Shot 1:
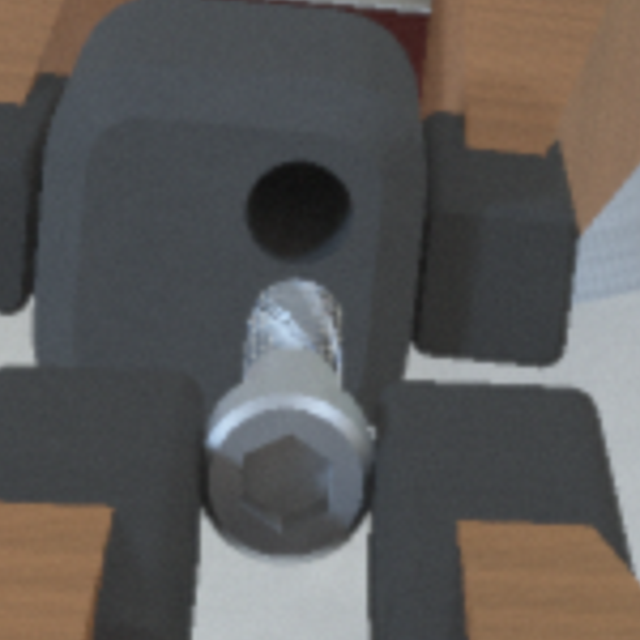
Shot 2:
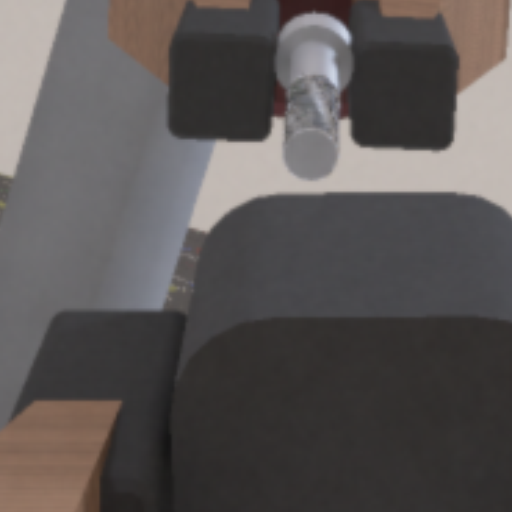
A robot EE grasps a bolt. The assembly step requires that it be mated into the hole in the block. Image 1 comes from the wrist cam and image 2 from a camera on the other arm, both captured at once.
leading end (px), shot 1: x=295, y=323
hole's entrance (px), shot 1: x=299, y=213
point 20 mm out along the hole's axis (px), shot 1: x=293, y=322
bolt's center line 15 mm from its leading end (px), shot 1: x=290, y=408
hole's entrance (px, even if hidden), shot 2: x=308, y=288
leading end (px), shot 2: x=310, y=155
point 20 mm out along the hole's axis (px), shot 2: x=310, y=188
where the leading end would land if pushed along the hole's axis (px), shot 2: x=307, y=270
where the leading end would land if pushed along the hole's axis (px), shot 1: x=301, y=191
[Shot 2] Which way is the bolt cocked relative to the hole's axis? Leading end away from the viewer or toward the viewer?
away
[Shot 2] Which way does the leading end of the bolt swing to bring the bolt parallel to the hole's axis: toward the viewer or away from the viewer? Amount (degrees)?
3° toward
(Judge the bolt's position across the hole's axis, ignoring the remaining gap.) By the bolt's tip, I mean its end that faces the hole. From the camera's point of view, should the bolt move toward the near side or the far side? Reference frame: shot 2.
Toward the far side.
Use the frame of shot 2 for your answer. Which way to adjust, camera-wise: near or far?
Far.
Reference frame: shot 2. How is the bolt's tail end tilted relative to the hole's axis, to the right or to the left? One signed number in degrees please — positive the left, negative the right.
0
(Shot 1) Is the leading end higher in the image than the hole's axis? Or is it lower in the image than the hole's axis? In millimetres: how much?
1.1 mm higher
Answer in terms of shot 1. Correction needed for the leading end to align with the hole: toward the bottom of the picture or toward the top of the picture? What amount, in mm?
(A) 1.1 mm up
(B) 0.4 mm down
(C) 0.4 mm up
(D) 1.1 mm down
D
